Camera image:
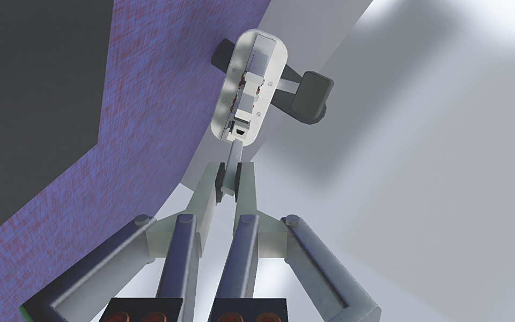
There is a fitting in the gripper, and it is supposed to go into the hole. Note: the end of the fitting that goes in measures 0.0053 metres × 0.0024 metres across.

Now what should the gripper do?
Twist the fitting 8° counterclockwise, as seen from its tail end. Then guide it straight in.
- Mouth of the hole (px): [239, 132]
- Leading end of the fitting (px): [238, 140]
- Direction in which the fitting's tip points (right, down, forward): [0.02, -0.41, 0.91]
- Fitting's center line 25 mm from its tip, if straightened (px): [235, 156]
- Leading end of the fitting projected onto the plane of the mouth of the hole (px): [240, 132]
